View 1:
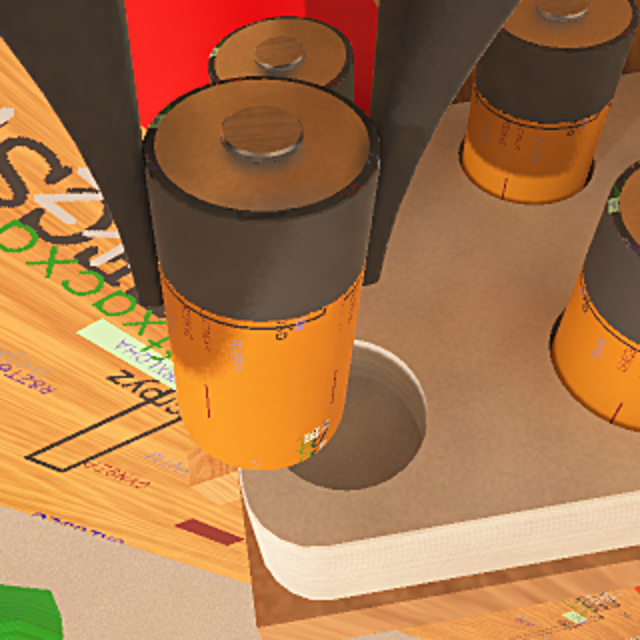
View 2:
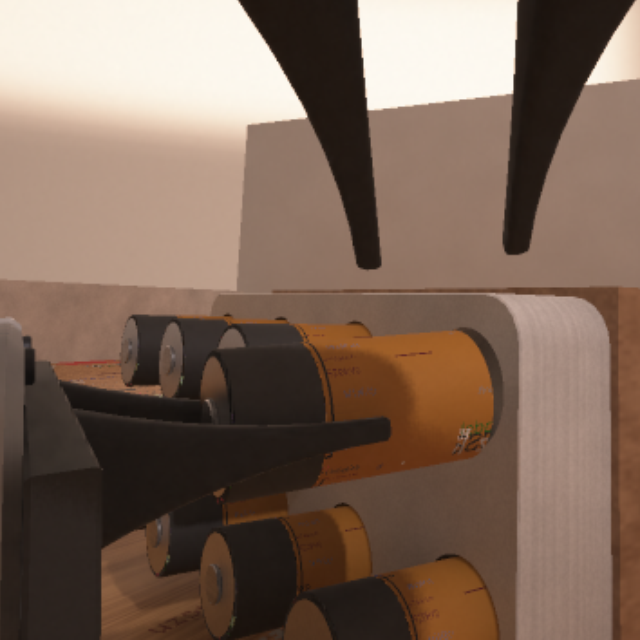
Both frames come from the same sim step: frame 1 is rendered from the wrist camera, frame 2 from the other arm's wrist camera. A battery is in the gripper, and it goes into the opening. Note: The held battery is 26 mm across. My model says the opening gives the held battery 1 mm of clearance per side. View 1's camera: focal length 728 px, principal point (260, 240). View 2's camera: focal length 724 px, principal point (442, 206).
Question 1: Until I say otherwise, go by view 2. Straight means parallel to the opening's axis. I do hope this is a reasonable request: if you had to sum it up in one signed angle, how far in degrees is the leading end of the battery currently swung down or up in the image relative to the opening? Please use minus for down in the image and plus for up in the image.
+3°
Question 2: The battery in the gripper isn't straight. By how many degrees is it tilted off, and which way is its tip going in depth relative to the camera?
7°, tip toward the camera
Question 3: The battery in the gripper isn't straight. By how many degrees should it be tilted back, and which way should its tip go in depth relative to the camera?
7°, tip away from the camera
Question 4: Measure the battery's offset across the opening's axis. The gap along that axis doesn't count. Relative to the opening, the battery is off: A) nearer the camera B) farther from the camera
A
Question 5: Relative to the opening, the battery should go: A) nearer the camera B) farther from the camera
B
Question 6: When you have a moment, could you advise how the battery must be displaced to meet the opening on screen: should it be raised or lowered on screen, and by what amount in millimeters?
Raised, 1.0 mm
